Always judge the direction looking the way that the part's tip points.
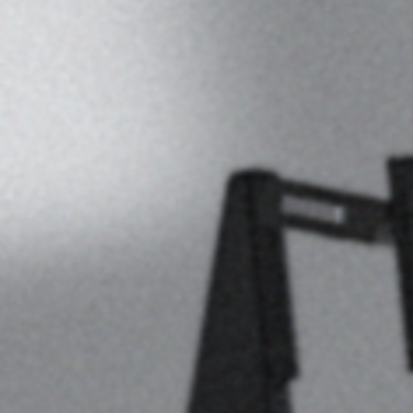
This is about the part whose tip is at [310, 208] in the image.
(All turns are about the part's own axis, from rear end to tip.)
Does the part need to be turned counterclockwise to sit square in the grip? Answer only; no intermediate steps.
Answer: No
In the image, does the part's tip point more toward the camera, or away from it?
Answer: Toward
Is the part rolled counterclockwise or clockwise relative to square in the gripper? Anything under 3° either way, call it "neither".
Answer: Counterclockwise
